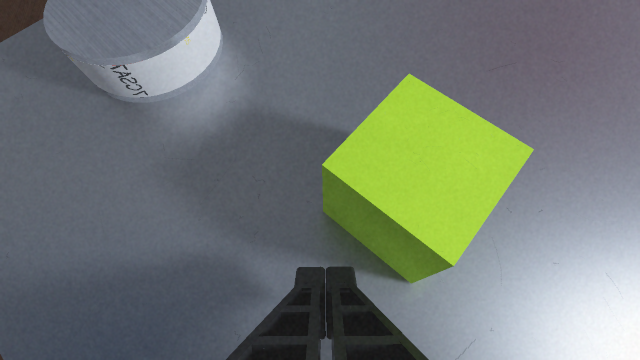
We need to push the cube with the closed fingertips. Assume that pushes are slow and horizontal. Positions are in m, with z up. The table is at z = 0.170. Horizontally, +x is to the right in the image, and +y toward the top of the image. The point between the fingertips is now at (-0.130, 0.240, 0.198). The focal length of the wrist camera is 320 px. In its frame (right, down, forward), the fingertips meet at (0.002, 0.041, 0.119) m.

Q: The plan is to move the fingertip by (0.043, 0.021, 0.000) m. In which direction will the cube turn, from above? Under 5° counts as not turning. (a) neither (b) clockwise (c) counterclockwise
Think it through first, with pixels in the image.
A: The push goes from (325, 289) to (434, 234).
In the image, it goes mostly right.
The center of mass is at (410, 185).
The push's line passes below the center of mass.
Pushing right, below the center of mass, turns it counterclockwise.
Answer: c

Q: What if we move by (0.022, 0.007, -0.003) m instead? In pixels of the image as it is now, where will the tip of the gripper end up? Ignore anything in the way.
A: (381, 271)

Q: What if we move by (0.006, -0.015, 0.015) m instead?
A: (346, 336)

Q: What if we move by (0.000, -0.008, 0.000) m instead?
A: (325, 312)

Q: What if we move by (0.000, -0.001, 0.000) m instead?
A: (325, 292)
